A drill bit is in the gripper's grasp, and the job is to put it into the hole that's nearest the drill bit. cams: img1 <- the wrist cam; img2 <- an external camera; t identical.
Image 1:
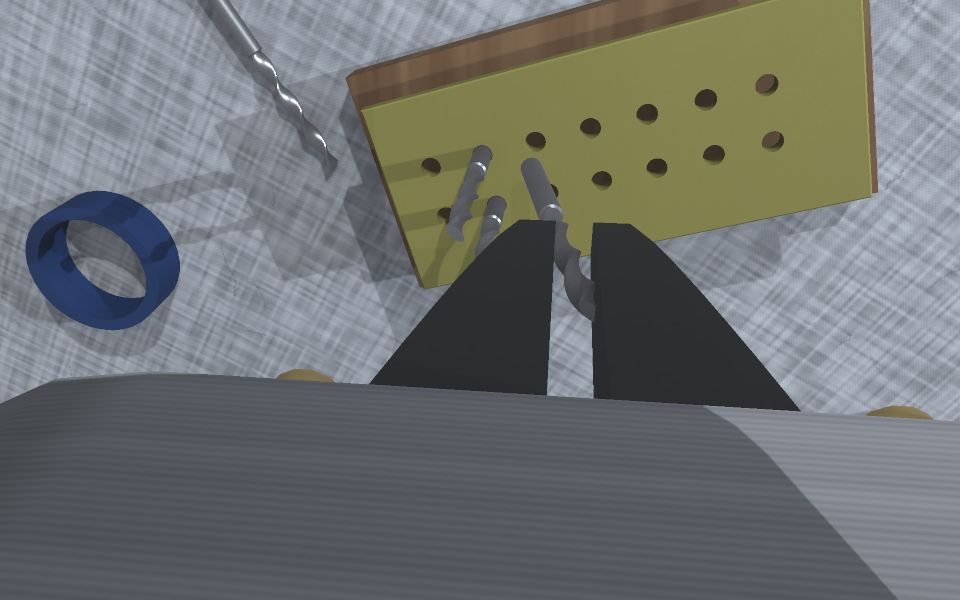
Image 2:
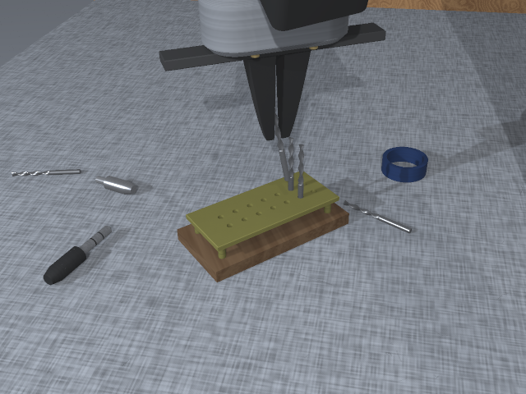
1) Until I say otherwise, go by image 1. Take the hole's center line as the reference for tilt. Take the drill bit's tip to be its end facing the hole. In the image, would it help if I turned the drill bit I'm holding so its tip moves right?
Yes
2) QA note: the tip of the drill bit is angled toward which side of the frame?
Left
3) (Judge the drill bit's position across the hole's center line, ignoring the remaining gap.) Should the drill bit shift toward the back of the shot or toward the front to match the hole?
Toward the back
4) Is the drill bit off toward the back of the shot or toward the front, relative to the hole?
Toward the front
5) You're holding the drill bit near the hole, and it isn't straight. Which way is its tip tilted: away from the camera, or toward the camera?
away
